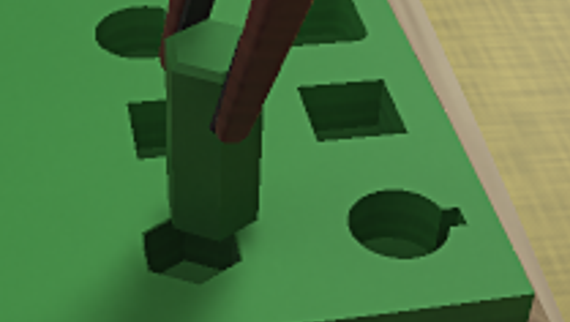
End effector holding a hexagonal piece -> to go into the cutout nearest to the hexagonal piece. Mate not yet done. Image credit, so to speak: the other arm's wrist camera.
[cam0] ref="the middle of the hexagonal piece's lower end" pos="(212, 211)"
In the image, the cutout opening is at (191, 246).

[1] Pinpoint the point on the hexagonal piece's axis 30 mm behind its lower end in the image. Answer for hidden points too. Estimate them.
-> (214, 63)
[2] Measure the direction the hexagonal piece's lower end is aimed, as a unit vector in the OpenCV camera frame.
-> [-0.03, 0.73, 0.69]
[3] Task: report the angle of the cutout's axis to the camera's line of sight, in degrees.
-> 46.9°
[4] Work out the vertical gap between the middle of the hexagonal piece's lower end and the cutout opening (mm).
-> 0.4 mm
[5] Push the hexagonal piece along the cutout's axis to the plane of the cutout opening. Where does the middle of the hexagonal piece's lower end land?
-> (212, 213)
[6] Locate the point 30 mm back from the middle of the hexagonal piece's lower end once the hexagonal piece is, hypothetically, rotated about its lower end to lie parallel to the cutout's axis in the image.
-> (213, 58)
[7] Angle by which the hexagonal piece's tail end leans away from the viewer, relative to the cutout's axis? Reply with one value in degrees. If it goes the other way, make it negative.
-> -2.3
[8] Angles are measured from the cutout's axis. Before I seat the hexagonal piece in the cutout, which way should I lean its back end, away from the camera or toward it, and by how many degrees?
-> Away from the camera, by 2.3 degrees.
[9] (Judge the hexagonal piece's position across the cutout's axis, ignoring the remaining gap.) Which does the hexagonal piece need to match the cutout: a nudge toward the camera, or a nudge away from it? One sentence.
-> It needs a nudge toward the camera.
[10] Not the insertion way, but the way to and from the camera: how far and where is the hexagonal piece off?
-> 7.8 mm too far from the camera
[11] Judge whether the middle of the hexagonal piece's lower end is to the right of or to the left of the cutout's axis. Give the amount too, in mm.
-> right, 3.3 mm
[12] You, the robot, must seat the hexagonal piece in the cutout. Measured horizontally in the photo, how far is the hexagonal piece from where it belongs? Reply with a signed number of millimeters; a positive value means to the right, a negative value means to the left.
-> +3.3 mm
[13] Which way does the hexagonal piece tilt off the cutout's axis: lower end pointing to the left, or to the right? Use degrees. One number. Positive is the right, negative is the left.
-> -0.4
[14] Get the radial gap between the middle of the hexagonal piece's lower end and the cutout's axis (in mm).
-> 8.5 mm
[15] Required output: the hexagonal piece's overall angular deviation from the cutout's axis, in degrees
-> 2.4°
